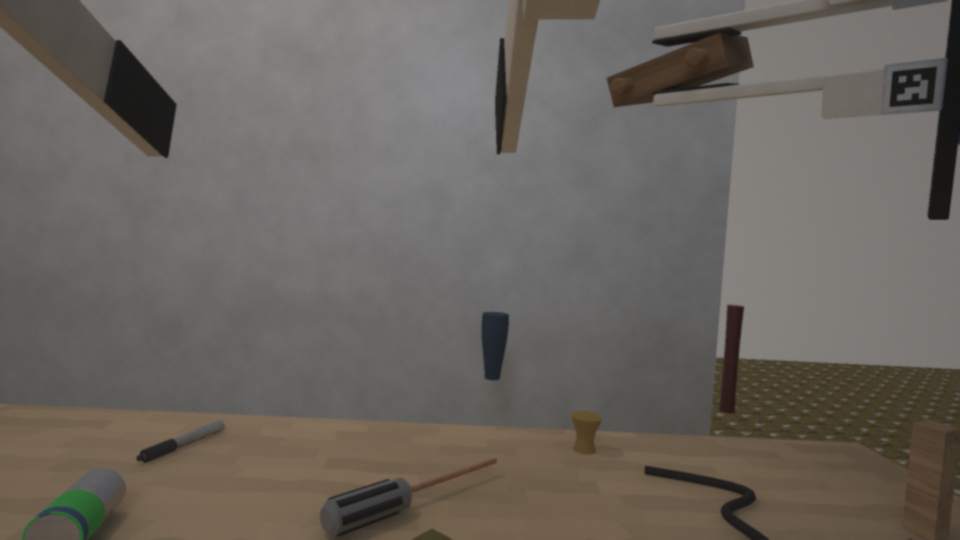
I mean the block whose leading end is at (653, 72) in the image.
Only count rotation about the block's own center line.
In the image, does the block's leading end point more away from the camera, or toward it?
toward
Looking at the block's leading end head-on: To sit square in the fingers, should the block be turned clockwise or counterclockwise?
clockwise
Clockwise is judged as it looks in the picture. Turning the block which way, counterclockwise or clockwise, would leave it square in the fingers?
clockwise
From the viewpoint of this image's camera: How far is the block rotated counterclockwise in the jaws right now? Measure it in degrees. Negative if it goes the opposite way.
13
